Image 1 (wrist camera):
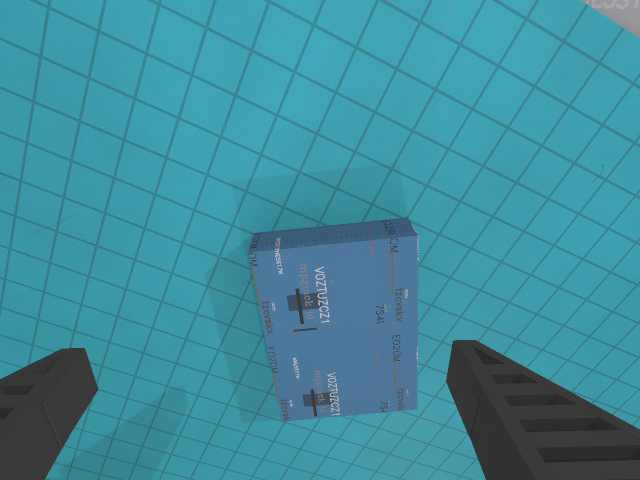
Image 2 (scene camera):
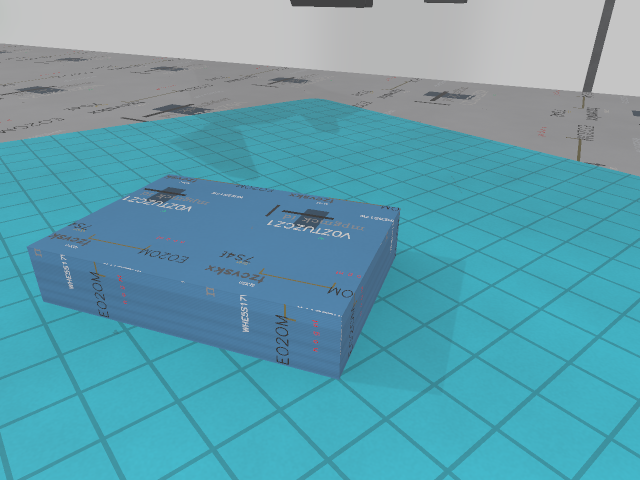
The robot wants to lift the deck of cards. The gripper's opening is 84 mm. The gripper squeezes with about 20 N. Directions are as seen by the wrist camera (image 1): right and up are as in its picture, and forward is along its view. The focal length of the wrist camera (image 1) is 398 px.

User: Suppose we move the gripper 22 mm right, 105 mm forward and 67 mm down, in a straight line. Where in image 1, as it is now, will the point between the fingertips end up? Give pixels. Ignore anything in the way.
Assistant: (340, 432)

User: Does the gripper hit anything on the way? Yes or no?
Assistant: No

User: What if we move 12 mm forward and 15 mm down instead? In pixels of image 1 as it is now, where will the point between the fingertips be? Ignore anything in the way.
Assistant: (279, 407)

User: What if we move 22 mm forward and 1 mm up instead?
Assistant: (281, 339)
